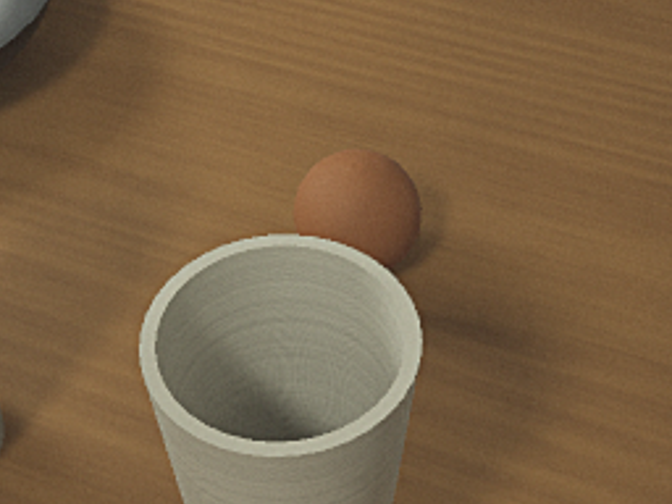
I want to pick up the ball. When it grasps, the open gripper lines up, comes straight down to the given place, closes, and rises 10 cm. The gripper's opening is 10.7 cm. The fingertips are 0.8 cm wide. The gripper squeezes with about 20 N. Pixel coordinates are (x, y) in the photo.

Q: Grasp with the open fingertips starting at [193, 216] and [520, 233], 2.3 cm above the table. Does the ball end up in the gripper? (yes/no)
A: yes
